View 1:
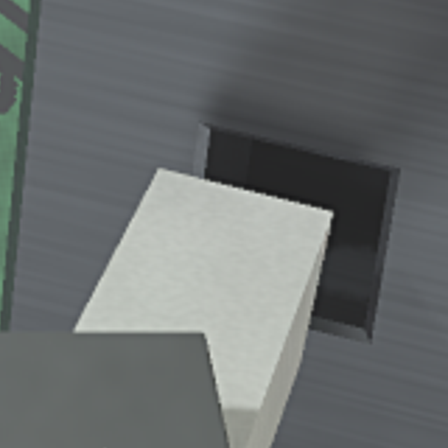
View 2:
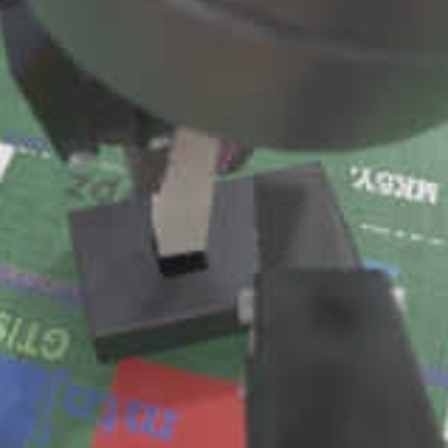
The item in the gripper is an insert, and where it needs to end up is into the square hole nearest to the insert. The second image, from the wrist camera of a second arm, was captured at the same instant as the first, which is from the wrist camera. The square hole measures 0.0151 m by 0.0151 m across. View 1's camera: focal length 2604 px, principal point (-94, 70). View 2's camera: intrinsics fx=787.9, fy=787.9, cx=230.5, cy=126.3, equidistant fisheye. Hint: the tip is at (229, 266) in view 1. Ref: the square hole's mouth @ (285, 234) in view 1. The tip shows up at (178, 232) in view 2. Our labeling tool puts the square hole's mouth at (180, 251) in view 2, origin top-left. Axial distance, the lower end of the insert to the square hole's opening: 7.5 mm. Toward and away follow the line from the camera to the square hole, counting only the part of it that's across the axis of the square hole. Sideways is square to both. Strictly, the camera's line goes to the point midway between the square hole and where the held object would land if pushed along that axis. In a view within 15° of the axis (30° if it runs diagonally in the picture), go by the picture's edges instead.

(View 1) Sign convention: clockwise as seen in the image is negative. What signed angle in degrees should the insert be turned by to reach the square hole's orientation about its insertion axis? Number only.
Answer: 2.7

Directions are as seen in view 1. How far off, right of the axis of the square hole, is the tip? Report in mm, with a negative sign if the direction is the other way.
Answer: -2.7

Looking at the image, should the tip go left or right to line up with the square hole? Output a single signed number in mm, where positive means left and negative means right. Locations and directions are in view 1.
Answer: -2.7

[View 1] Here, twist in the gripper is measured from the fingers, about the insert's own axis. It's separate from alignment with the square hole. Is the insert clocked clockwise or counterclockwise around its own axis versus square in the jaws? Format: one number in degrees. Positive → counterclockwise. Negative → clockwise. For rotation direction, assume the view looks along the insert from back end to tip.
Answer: -6.6

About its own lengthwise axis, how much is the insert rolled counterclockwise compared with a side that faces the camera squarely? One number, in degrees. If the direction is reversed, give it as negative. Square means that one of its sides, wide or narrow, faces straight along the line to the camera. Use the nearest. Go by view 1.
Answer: 10.5

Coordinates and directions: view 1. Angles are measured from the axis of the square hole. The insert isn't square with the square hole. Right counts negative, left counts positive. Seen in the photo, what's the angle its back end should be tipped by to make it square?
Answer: 2.6°

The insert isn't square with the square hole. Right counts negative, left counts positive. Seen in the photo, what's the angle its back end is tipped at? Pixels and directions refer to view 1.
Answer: -2.6°
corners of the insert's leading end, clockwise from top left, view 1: (158, 168), (333, 212), (300, 364), (131, 319)
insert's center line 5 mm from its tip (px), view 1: (217, 295)
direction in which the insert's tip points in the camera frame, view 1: [0.30, -0.39, 0.87]
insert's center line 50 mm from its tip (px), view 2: (184, 142)
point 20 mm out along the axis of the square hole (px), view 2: (179, 219)
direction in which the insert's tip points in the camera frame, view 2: [-0.09, 0.57, 0.81]
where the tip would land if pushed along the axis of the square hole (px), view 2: (178, 244)
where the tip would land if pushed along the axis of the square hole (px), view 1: (252, 224)
